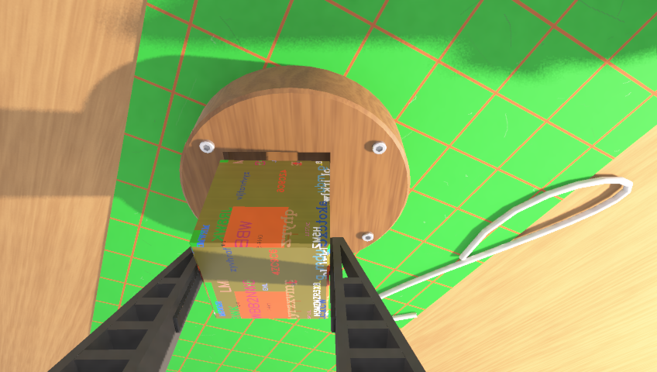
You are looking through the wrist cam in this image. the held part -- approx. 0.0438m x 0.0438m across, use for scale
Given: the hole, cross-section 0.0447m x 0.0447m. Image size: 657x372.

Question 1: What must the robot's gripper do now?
It's lined up and straight, so guide it straight in.
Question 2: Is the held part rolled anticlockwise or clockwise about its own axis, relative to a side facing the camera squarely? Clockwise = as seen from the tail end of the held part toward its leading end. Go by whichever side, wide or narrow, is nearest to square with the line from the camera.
Anticlockwise
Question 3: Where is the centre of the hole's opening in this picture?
(280, 192)
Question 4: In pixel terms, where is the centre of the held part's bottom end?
(279, 199)
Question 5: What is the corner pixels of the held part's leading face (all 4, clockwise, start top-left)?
(223, 160), (327, 161), (326, 231), (238, 231)
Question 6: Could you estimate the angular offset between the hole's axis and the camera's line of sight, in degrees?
42 degrees
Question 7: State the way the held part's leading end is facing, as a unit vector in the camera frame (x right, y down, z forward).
[0.00, -0.65, 0.76]
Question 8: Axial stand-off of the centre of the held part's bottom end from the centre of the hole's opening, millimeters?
5.1 mm
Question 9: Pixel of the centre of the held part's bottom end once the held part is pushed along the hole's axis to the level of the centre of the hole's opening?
(280, 191)
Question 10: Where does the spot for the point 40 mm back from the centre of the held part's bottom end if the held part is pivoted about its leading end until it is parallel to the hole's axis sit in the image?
(268, 274)
